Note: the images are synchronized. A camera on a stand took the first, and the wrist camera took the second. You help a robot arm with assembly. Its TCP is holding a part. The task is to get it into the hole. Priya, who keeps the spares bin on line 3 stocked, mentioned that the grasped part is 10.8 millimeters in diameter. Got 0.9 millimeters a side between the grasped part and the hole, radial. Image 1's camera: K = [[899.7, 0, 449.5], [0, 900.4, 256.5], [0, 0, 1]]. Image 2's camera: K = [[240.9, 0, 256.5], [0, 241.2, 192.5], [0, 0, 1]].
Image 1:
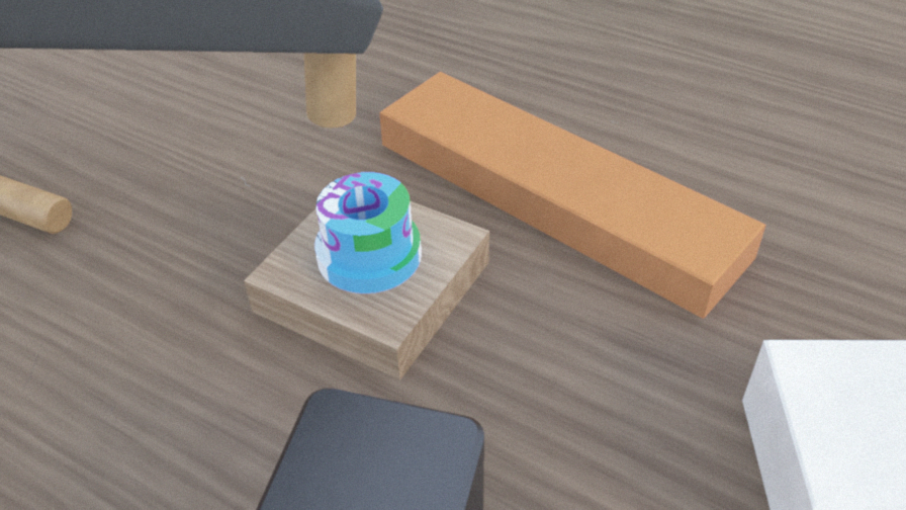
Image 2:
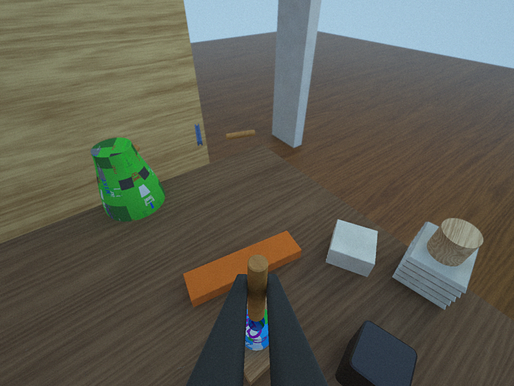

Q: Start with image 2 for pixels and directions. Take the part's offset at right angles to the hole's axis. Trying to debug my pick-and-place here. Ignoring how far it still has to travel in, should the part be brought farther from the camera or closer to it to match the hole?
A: Farther
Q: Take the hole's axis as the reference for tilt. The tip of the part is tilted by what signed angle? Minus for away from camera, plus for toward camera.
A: +5°
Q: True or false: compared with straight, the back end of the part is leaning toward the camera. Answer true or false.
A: false
